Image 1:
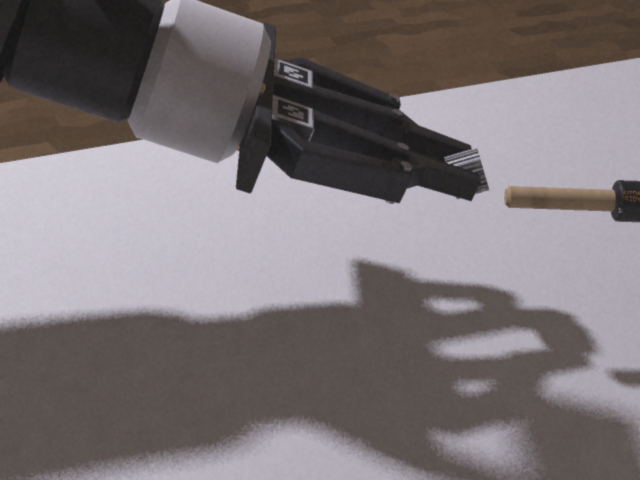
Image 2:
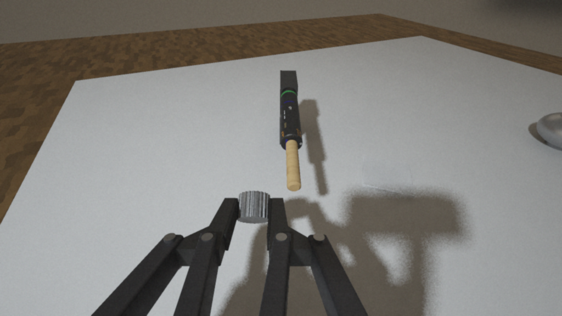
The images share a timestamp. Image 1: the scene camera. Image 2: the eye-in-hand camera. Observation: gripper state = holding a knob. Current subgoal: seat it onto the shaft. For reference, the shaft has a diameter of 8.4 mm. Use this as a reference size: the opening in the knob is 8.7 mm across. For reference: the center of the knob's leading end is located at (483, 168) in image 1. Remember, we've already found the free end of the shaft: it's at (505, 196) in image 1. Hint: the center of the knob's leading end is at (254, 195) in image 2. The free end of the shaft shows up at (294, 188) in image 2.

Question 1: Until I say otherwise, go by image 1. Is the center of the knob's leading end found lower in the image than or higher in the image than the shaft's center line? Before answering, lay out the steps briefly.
Leading end at (483, 168), shaft at (505, 196)
Gap along the axis ≈ 5.5 mm
Pushed straight on, it lands at (497, 169)
Its miss has a component of 26.9 px up in the image
Scale that way ≈ 2.58 px/mm
Offset = 26.9 / 2.58 = 10.4 mm
So: higher
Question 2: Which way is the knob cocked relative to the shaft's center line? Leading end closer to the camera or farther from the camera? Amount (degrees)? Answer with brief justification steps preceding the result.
If it were straight, the knob would be seen about 80° from end-on
It's seen about 90° from end-on
Its tail end leans 90 - 80 = 10° farther from the camera, so its leading end points closer to the camera
So: closer, 10°
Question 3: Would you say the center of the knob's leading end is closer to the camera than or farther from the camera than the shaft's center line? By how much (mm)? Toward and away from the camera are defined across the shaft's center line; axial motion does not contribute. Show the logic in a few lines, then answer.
Image 1: leading end at (483, 168), shaft at (505, 196)
Image 2: leading end at (254, 195), shaft at (294, 188)
Let g be the gap along the axis, d the offset away from image 1's camera, and s the offset downward in image 1
s ≈ -10.5 mm
In image 1 it looks 9.2 mm out along the axis: 0.98 g + 0.19 d = 9.2
In image 2 it looks -22.2 mm across the axis (right is positive): -0.91 d + 0.41 s = -22.2
Solving: g = 5.6 mm, d = 19.7 mm
So: farther, 19.7 mm
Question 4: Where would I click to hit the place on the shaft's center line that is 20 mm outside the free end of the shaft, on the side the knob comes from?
(453, 194)
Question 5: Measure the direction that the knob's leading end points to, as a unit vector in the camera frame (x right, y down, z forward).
[0.95, -0.28, -0.15]
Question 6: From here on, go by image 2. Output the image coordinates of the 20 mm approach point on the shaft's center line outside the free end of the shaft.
(295, 217)
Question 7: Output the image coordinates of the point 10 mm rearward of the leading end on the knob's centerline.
(253, 213)
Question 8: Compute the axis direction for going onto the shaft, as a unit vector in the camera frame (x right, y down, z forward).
[0.00, -0.66, 0.76]
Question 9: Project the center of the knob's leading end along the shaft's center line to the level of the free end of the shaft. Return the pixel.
(255, 188)
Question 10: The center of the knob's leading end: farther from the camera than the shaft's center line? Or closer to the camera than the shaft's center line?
farther
